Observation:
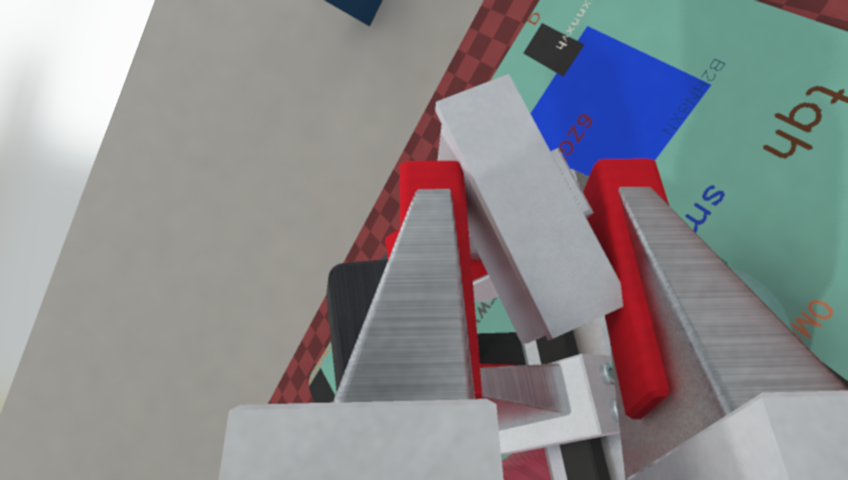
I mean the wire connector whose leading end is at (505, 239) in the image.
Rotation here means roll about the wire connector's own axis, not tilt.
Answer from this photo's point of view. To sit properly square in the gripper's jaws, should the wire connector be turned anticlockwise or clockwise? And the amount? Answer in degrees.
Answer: clockwise, 23 degrees
